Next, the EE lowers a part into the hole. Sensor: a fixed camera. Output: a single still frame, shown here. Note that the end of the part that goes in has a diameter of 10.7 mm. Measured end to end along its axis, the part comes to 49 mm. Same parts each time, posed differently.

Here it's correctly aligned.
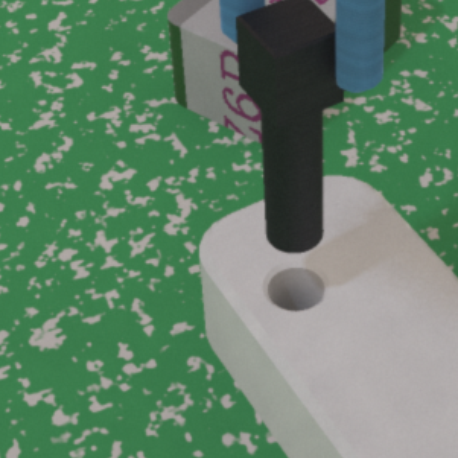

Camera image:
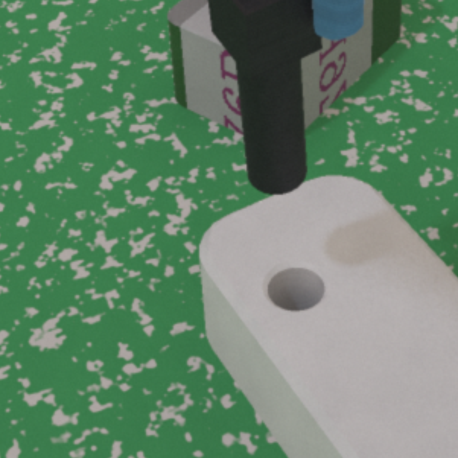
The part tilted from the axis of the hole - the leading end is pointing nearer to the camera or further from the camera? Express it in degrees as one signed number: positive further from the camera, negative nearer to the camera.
8
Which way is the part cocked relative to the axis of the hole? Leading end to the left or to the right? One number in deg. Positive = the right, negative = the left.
2

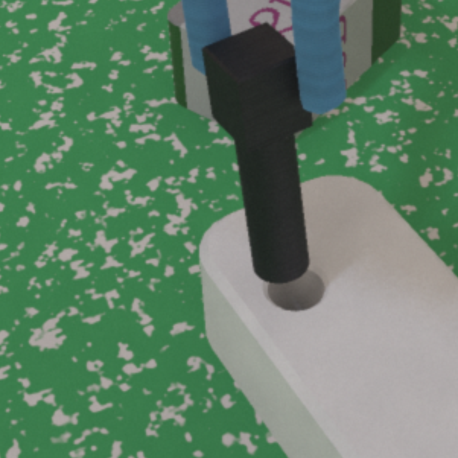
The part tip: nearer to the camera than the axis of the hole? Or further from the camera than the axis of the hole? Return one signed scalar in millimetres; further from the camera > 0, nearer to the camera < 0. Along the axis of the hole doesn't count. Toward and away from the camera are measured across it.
0
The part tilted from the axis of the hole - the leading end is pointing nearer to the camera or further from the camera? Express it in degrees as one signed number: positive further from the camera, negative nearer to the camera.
-5
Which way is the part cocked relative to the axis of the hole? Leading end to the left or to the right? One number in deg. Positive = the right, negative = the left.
4

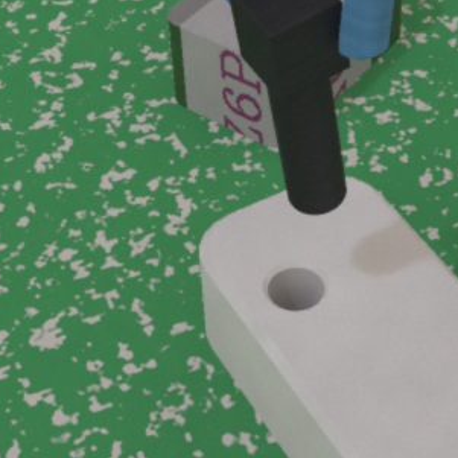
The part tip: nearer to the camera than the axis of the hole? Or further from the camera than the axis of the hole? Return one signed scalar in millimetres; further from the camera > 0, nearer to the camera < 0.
-1
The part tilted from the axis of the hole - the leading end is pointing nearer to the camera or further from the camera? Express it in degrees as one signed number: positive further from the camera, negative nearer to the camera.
7
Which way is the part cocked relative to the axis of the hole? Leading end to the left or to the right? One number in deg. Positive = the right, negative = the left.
6

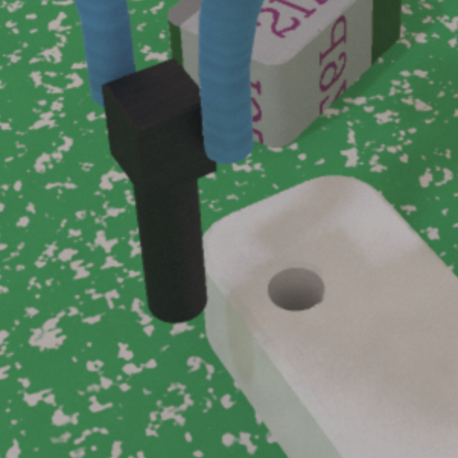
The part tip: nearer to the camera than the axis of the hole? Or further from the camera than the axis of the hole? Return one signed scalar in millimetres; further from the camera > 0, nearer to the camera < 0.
-12
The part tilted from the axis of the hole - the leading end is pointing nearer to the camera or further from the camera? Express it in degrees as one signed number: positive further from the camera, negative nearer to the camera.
0
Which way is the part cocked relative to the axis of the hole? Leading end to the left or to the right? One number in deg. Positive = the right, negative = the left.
0

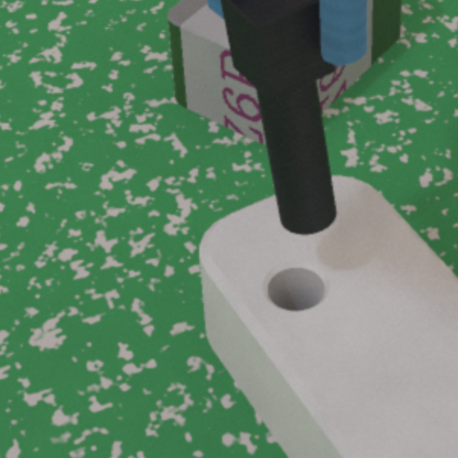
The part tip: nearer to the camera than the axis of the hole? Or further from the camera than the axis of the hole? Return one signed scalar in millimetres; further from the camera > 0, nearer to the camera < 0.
4
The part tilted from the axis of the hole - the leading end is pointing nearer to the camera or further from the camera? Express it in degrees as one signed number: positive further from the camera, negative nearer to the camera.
-4
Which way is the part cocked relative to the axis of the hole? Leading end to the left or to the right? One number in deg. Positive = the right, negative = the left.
7

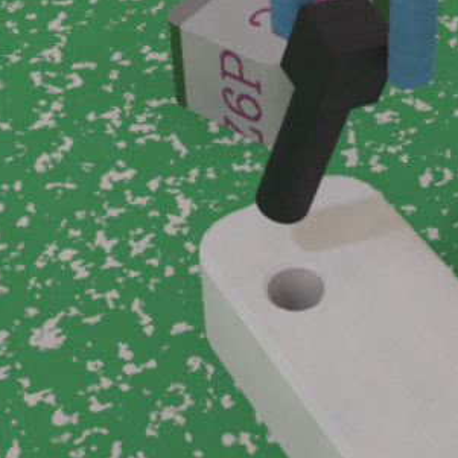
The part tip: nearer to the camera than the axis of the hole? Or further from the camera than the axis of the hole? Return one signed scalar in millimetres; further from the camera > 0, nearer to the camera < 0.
10
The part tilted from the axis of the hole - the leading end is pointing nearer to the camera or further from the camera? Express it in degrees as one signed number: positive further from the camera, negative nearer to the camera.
7
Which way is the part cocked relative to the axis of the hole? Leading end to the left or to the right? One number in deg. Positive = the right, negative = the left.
-15

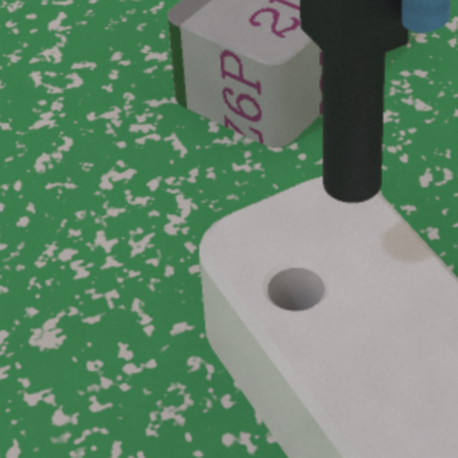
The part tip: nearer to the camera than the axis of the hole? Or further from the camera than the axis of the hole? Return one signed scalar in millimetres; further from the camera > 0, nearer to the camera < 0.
2
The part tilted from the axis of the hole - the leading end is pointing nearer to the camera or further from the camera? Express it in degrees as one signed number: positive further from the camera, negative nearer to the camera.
0
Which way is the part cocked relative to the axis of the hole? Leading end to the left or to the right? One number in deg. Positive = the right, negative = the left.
0
